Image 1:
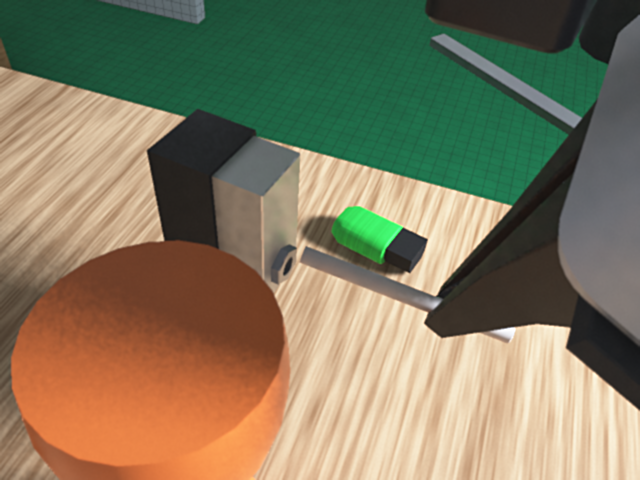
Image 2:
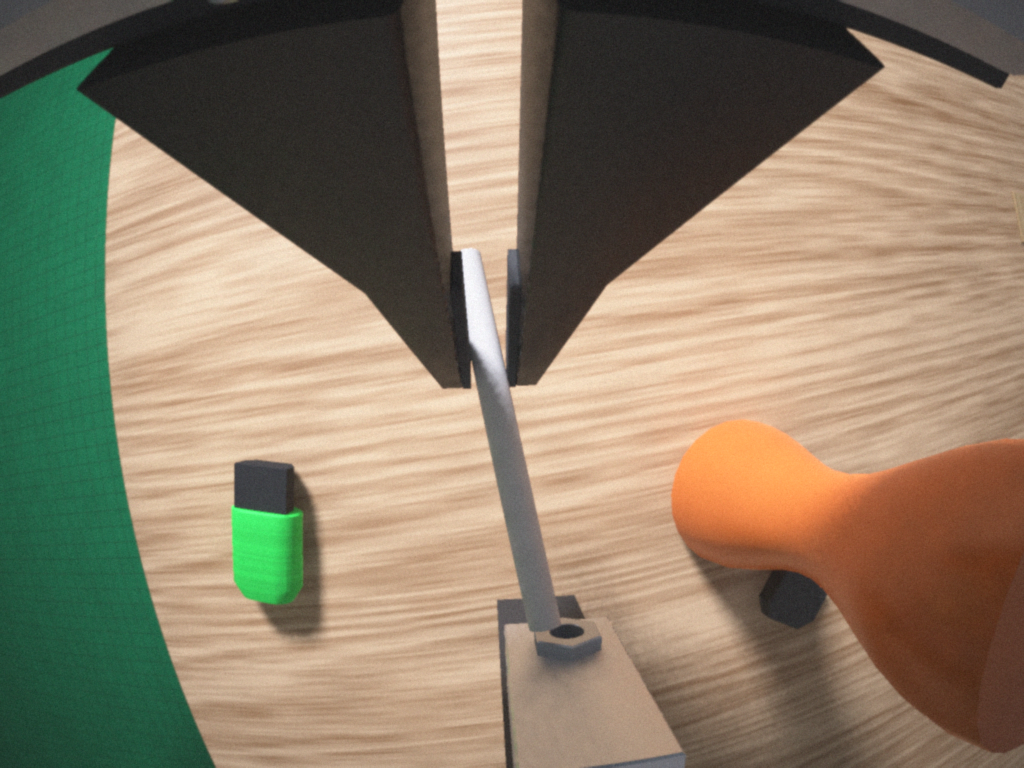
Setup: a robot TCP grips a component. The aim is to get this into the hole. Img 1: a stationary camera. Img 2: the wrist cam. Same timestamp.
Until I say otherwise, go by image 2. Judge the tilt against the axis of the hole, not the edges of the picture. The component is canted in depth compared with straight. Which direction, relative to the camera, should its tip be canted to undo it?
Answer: Away from the camera

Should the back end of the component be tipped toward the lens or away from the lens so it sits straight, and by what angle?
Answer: Toward the lens, 8°

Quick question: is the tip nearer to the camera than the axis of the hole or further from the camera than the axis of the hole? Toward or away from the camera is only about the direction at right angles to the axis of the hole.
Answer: nearer
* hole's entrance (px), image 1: [288, 266]
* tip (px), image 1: [302, 254]
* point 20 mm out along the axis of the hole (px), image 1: [334, 286]
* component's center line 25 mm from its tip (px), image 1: [362, 277]
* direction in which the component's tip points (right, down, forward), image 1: [-0.93, -0.36, 0.05]
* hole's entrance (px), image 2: [567, 630]
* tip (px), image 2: [545, 626]
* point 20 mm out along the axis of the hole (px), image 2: [565, 548]
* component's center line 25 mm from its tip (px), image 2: [521, 516]
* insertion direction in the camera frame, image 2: [0.04, 1.00, -0.03]
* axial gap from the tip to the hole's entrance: 3.4 mm
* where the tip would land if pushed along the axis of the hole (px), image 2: [545, 640]
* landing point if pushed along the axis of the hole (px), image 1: [295, 251]

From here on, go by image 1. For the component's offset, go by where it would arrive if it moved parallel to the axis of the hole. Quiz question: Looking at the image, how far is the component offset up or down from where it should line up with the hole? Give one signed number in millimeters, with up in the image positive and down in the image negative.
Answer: +6.5 mm
